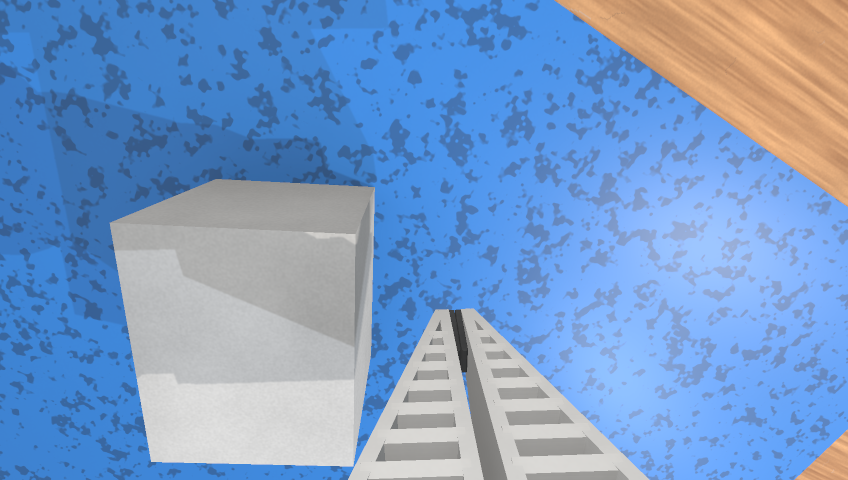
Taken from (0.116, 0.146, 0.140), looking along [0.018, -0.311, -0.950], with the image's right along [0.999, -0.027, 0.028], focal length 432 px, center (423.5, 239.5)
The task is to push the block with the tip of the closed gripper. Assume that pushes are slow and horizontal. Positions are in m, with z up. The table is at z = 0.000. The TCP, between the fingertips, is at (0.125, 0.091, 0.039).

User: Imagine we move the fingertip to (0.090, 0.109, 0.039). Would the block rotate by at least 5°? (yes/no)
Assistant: yes
